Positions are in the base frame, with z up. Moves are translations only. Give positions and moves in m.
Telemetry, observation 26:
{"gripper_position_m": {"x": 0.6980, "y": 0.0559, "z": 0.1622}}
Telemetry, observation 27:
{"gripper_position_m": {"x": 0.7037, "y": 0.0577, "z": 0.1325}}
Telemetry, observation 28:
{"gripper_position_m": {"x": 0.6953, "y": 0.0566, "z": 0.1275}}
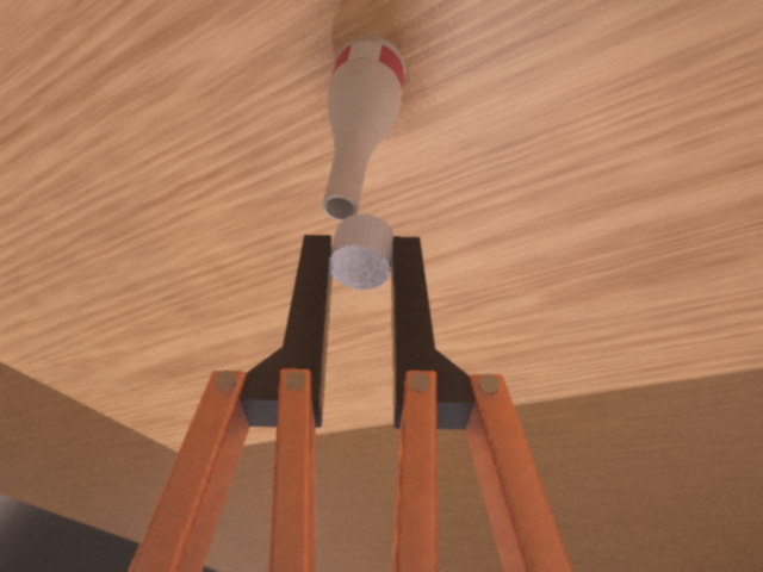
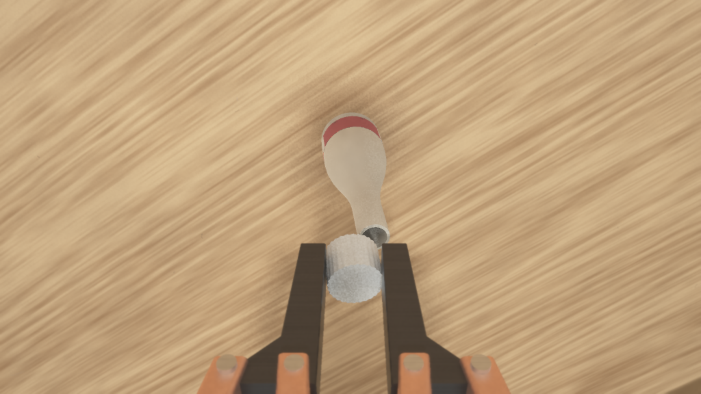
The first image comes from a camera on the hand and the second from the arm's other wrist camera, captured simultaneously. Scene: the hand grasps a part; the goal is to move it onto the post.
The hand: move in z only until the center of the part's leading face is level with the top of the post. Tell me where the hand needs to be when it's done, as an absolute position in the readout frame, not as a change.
{"x": 0.6953, "y": 0.0566, "z": 0.1186}
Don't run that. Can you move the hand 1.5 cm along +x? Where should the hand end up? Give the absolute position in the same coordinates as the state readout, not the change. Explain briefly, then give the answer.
Now at {"x": 0.6953, "y": 0.0566, "z": 0.1275}
Move by {"x": 0.0150, "y": 0.0000, "z": 0.0000}
x: 0.6953 + 0.0150 = 0.7103
y: 0.0566 + 0.0000 = 0.0566
z: 0.1275 + 0.0000 = 0.1275
Answer: {"x": 0.7103, "y": 0.0566, "z": 0.1275}
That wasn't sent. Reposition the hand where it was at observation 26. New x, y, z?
{"x": 0.6980, "y": 0.0559, "z": 0.1622}
